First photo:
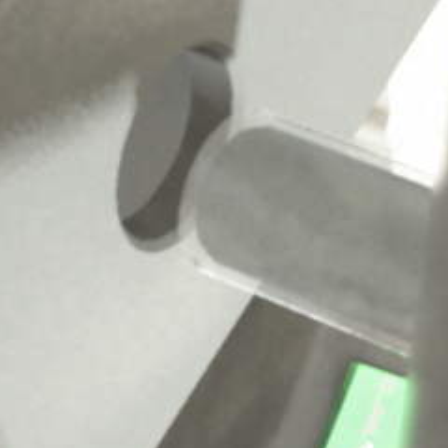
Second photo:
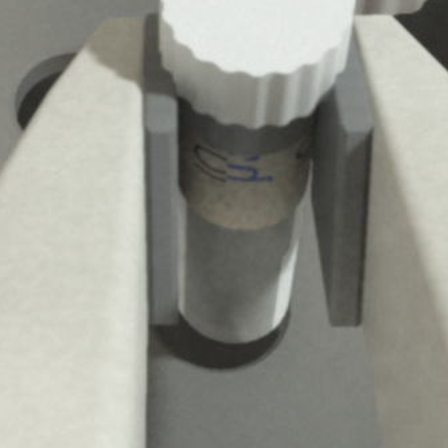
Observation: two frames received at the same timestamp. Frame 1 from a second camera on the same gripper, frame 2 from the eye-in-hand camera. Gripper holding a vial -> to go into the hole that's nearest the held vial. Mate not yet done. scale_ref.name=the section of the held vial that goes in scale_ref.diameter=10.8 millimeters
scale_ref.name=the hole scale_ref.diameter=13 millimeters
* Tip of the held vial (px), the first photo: [223, 186]
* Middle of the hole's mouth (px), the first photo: [183, 147]
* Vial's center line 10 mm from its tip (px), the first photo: [359, 240]
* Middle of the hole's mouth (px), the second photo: [217, 304]
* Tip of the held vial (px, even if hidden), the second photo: [231, 294]
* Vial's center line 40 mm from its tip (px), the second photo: [251, 56]
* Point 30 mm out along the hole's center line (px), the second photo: [223, 144]
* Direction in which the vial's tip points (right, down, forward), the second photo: [0.07, 0.59, 0.80]
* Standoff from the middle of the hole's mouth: 3.6 mm
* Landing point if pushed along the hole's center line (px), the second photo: [230, 310]
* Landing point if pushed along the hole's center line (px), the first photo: [176, 168]
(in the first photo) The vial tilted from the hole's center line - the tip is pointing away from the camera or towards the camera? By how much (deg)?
0°
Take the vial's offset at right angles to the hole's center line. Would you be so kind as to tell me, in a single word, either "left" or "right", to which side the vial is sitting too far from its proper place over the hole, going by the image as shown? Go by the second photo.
right
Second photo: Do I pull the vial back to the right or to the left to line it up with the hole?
left
